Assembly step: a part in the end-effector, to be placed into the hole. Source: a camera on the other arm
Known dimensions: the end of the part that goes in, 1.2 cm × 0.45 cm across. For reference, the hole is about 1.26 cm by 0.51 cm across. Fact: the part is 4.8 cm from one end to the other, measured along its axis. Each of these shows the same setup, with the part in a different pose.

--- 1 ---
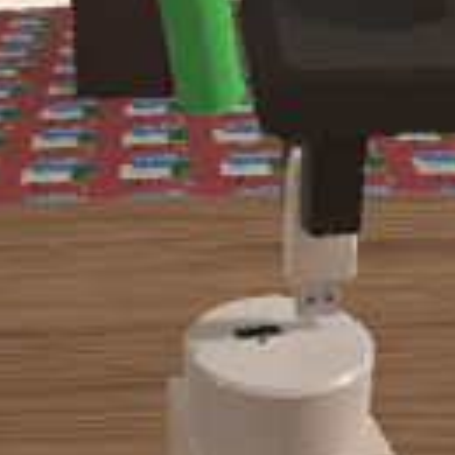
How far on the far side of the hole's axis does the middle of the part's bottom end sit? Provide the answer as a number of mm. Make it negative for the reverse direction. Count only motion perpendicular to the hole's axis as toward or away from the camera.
+4
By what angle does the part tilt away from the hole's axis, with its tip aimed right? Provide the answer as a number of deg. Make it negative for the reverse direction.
0
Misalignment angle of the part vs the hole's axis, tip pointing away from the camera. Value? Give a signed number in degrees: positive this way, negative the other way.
0
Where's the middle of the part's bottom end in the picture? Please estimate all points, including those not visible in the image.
(316, 313)

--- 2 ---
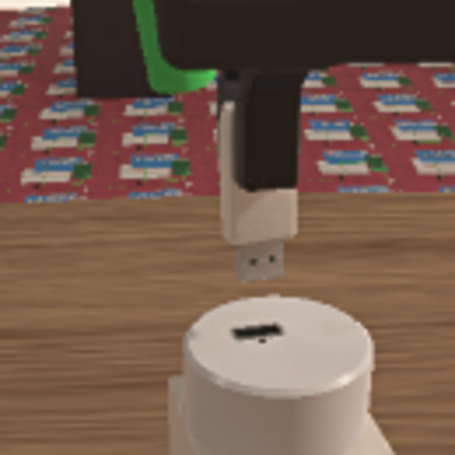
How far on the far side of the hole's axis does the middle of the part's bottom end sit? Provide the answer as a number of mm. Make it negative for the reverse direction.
-1
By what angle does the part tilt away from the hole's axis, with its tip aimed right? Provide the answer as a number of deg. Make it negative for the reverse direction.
+2
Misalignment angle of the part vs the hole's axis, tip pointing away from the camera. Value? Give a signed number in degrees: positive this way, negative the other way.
-2
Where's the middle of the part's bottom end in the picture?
(260, 276)

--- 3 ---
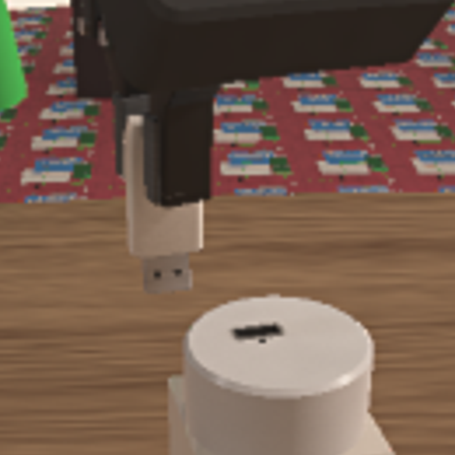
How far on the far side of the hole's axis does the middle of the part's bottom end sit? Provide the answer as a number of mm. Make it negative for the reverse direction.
-4
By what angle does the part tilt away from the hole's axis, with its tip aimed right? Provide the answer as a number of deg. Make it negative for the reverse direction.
0
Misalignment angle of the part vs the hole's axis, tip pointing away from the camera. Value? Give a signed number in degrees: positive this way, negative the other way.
0
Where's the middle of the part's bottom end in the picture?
(166, 288)

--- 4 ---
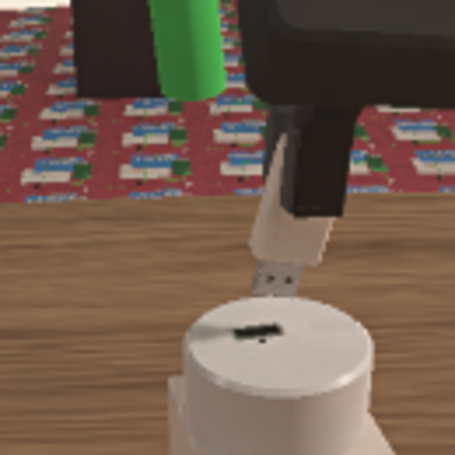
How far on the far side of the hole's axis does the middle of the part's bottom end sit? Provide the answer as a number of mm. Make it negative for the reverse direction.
+1
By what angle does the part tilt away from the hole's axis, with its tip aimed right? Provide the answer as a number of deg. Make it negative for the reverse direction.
-14
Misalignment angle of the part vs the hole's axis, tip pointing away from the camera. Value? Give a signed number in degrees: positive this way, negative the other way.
+1
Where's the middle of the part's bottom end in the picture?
(272, 292)

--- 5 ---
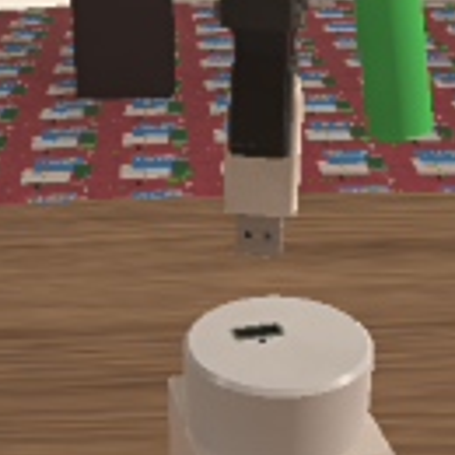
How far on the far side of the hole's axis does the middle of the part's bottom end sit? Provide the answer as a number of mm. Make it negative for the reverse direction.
0
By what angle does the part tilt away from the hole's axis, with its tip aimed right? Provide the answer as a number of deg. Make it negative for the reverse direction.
-2
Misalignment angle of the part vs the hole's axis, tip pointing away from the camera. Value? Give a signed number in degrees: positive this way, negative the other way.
-5
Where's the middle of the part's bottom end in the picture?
(258, 253)

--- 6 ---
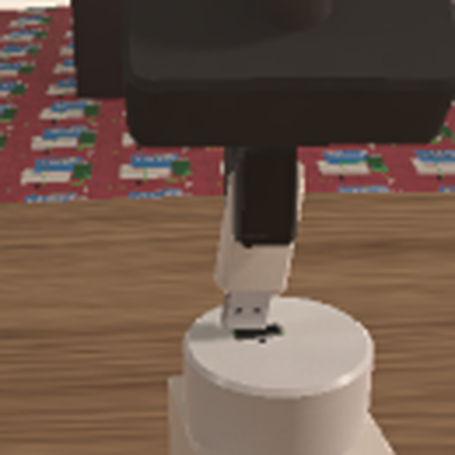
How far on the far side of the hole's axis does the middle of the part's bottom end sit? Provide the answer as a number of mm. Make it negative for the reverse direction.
-1
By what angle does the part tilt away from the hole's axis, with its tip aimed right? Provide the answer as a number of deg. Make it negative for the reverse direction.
-8
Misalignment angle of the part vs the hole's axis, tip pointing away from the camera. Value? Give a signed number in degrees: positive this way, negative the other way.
-4
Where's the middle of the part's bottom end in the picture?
(242, 325)

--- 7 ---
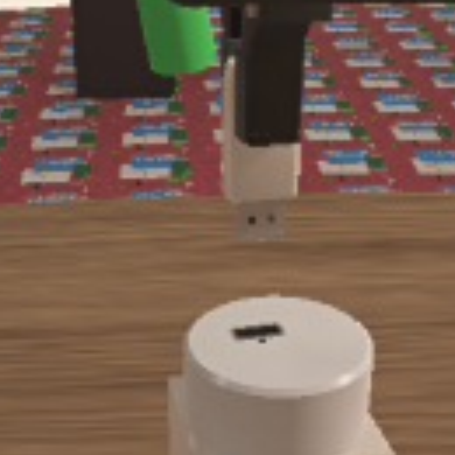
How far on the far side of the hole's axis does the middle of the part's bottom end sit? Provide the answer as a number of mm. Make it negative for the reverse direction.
0
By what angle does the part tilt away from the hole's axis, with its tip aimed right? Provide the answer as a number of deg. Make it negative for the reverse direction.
0
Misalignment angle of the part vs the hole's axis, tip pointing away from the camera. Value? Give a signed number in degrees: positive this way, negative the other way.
0
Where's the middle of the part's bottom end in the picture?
(259, 236)

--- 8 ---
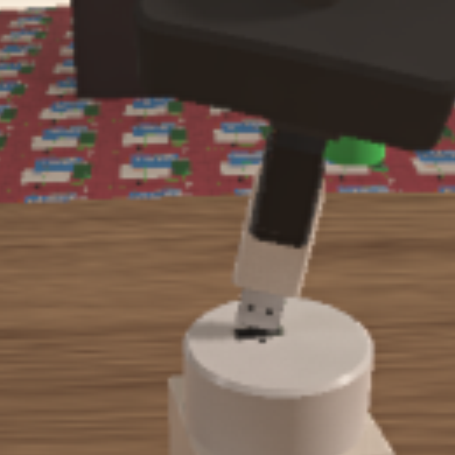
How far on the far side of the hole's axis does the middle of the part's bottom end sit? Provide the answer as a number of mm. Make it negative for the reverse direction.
+2
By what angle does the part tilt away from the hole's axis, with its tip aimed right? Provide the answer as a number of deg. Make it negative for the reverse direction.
-11
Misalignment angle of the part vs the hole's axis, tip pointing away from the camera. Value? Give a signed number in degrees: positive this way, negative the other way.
-3
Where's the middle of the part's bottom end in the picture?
(256, 324)
